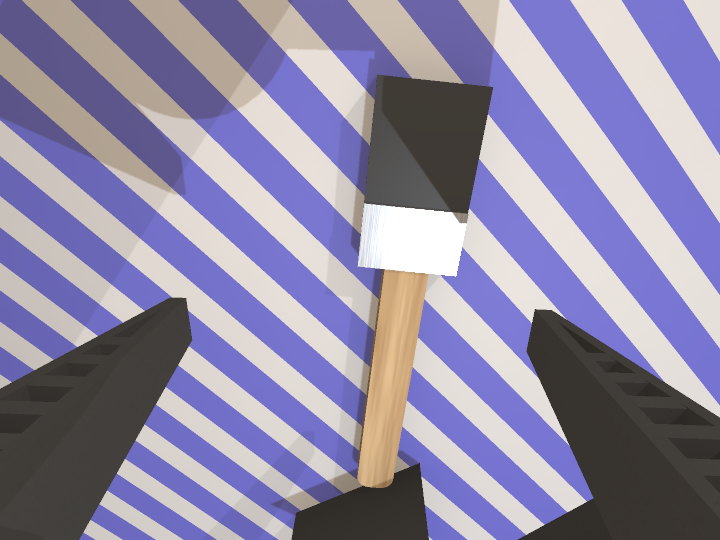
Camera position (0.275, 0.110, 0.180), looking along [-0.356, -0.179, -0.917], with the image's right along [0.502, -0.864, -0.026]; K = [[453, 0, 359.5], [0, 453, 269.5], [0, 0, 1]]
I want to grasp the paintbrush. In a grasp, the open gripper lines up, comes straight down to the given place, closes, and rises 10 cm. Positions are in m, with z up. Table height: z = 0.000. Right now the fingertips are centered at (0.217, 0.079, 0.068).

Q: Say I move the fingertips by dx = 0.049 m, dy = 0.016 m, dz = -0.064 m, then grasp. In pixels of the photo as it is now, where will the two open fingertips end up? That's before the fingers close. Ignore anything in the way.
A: (263, 114) and (526, 121)

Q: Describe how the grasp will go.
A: It's held firmly, and lifts cleanly.

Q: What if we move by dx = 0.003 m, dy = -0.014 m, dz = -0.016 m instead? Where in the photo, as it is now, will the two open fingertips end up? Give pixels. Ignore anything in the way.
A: (253, 307) and (557, 317)

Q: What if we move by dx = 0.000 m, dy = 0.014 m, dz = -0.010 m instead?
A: (156, 282) and (481, 292)

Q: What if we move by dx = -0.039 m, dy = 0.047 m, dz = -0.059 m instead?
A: (102, 268) and (334, 276)

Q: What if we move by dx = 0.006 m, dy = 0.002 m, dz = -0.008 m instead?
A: (200, 288) and (528, 298)

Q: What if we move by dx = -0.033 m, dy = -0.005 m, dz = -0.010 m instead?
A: (176, 385) and (469, 396)

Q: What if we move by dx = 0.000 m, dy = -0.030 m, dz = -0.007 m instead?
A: (286, 351) and (600, 362)

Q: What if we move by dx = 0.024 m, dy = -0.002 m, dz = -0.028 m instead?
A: (254, 224) and (554, 233)
